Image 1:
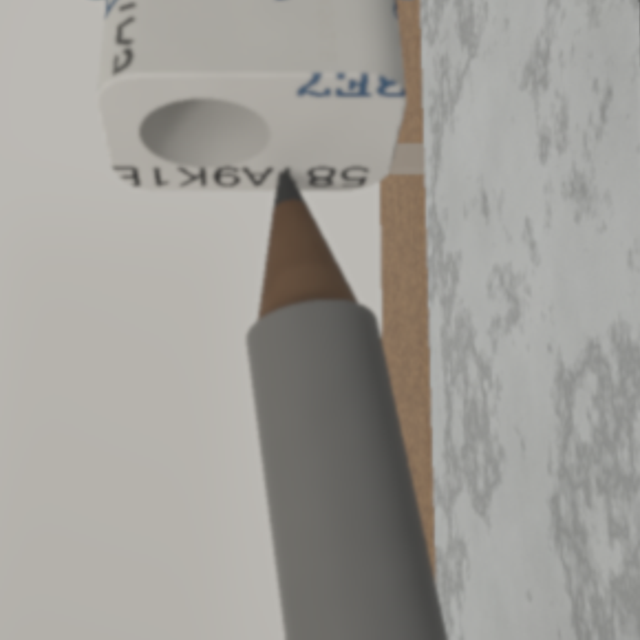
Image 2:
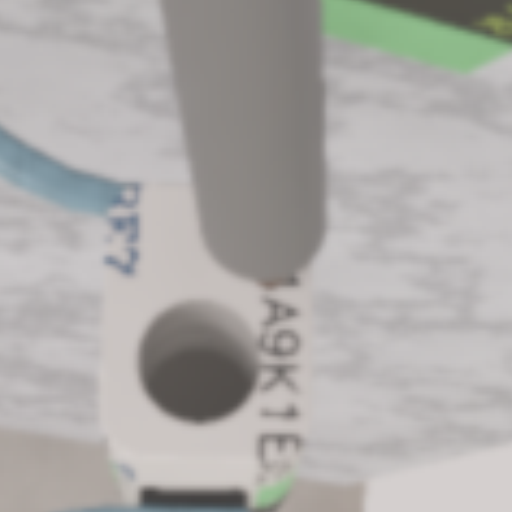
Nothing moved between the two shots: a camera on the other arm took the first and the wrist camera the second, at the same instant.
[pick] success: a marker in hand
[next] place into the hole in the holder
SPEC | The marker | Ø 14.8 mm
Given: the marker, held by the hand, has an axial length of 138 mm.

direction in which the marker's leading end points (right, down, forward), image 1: [-0.13, -0.79, 0.61]
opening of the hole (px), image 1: (204, 135)
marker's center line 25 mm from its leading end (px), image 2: (262, 208)
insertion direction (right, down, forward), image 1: [0.00, -0.84, 0.55]
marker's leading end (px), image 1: (283, 173)

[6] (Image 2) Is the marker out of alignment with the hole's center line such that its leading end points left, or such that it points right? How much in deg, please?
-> 4 degrees right
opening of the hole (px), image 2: (199, 361)
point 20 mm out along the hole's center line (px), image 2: (199, 327)
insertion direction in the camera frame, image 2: [0.00, 0.38, 0.93]
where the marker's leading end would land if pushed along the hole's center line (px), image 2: (270, 286)
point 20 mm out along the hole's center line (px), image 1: (199, 295)
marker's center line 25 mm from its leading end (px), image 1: (317, 363)

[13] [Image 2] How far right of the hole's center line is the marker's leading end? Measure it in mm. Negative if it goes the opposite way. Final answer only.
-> 8.9

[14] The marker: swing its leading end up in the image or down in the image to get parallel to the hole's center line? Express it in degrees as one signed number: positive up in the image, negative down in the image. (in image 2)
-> 7

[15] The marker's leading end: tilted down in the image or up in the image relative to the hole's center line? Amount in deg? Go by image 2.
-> 7 degrees down

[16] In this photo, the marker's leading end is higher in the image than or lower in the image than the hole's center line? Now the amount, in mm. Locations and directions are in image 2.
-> 9.3 mm higher

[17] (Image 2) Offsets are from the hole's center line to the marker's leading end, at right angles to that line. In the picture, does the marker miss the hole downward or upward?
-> It misses upward in the picture.
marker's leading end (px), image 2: (270, 285)
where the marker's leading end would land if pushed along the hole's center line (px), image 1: (283, 172)

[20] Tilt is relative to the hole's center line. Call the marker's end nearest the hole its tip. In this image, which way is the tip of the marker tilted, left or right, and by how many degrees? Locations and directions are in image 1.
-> Left, 7 degrees

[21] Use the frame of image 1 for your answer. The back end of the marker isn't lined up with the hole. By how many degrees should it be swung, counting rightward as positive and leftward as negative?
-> -7°
